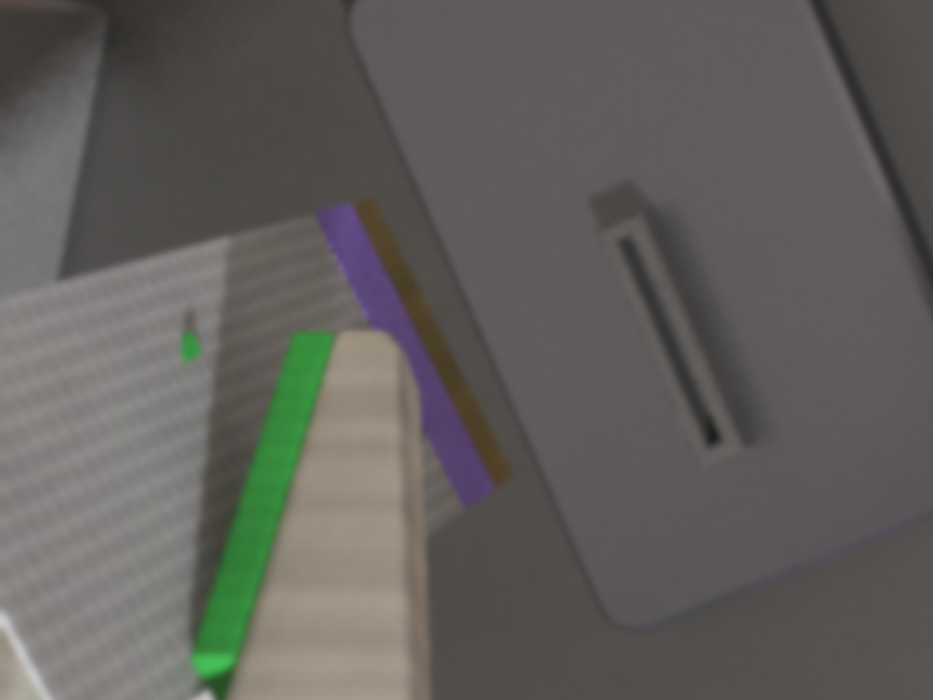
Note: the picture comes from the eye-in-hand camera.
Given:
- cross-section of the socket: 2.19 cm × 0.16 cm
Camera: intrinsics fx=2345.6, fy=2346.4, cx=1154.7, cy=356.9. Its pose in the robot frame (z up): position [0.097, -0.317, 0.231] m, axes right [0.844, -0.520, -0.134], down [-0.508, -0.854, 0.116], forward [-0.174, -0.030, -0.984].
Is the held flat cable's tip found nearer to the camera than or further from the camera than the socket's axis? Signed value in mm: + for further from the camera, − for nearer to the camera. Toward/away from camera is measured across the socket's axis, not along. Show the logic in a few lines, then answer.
Tip at [440, 338], socket at [668, 340]
Gap along the axis ≈ 69.2 mm
Pushed straight in, it lands at [752, 261]
Its miss has a component of 103.4 px nearer to the camera
Scale that way ≈ 9.93 px/mm
Offset = 103.4 / 9.93 = 10.4 mm
=> -10.4

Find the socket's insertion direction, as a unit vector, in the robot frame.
[0.00, 0.00, -1.00]

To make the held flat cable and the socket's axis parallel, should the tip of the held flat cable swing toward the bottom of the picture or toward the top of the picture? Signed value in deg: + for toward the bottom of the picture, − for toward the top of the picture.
4

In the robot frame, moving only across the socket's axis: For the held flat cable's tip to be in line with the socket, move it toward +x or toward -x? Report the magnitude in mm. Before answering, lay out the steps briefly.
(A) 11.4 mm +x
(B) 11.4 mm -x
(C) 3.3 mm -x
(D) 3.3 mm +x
Move toward the bottom of the picture ≈ 5.1 mm, along [-0.27, -0.96, 0.00]
Move further from the camera ≈ 10.4 mm, along [-0.96, 0.27, 0.00]
x: 5.1 × -0.27 + 10.4 × -0.96 = -11.4 mm
=> B

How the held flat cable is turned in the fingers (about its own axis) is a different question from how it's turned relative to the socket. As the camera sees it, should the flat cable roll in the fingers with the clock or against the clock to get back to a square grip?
with the clock

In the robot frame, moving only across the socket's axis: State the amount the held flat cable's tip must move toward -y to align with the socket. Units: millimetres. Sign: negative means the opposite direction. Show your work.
Move toward the bottom of the picture ≈ 5.1 mm, along [-0.27, -0.96, 0.00]
Move further from the camera ≈ 10.4 mm, along [-0.96, 0.27, 0.00]
y: 5.1 × -0.96 + 10.4 × 0.27 = -2.1 mm
=> 2.1

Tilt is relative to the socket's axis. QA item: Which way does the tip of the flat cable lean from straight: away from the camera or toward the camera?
The tip leans 5° away from the camera.

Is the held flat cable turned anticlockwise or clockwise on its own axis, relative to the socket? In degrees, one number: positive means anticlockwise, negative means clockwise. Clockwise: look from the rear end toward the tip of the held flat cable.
1

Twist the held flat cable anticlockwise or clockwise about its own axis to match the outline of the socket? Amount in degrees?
clockwise, 1°

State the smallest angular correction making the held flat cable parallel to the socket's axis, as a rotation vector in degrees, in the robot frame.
[-5, -3, 0]

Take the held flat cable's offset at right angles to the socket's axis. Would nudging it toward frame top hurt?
Yes

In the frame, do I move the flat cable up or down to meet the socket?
down

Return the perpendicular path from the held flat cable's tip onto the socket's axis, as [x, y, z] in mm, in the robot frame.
[-11.4, -2.1, 0.0]

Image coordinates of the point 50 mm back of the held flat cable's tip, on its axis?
[76, 509]

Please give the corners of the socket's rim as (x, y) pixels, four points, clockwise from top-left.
[616, 239], [631, 232], [721, 440], [706, 447]

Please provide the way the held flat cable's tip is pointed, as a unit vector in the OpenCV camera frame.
[0.04, -0.17, 0.99]

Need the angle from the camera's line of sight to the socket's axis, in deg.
20°

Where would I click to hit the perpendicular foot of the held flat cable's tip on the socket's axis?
[324, 451]
